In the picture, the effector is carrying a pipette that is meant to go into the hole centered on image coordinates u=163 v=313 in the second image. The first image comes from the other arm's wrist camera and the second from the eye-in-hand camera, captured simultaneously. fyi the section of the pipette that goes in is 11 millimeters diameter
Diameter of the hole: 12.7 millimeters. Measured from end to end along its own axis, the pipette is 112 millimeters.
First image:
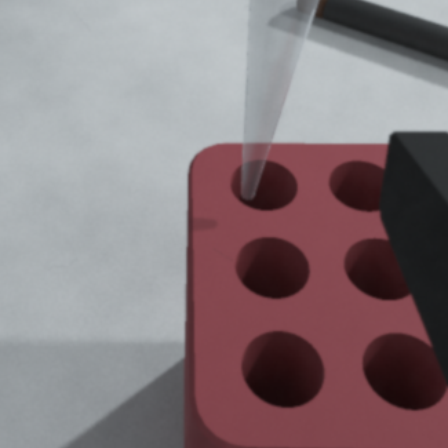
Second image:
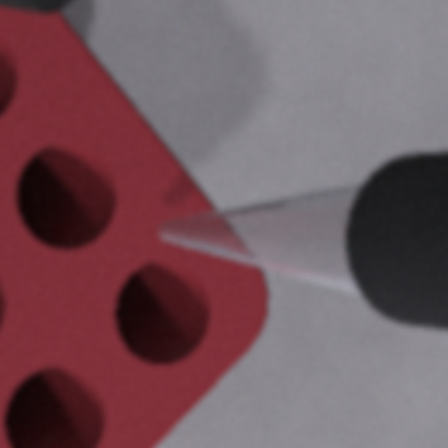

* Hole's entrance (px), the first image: [263, 184]
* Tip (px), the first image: [247, 194]
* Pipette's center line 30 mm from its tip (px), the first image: [271, 61]
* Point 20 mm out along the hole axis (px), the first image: [273, 107]
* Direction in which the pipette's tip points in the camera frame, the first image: [-0.03, 0.74, 0.68]
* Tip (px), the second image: [167, 230]
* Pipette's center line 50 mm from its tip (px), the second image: [402, 238]
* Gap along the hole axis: 8.0 mm
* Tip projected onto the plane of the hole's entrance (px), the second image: [139, 231]
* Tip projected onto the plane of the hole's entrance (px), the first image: [244, 223]
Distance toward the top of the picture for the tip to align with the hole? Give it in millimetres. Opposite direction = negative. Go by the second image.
-9.6
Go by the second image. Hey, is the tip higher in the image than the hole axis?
Yes
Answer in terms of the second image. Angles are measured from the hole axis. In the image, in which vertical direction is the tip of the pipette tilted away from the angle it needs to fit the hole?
Up
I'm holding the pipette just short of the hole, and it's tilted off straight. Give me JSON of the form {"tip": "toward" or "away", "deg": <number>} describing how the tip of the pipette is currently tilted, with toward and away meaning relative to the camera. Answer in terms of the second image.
{"tip": "away", "deg": 2.4}
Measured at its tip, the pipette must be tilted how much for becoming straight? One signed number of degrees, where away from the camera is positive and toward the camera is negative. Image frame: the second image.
-2.4°
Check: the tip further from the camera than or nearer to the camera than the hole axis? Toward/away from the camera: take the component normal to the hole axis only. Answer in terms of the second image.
Nearer
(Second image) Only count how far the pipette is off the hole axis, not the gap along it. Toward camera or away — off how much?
3.3 mm toward the camera.
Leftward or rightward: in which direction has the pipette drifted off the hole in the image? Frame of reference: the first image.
Leftward
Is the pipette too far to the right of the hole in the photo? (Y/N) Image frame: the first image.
N
